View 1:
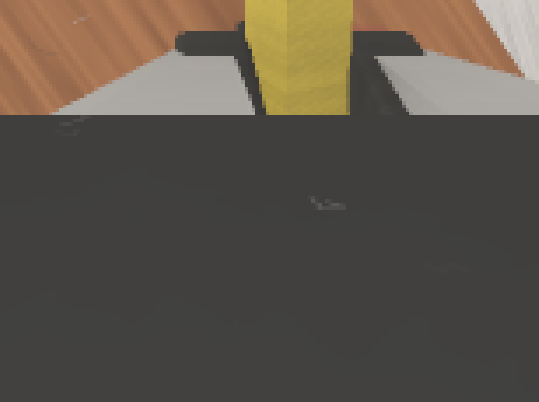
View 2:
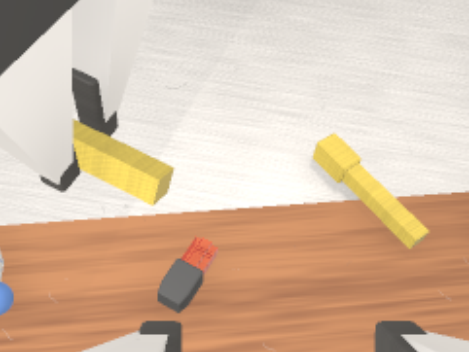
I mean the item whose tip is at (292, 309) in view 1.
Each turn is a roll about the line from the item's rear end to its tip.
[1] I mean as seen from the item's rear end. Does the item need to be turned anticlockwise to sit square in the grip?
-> No
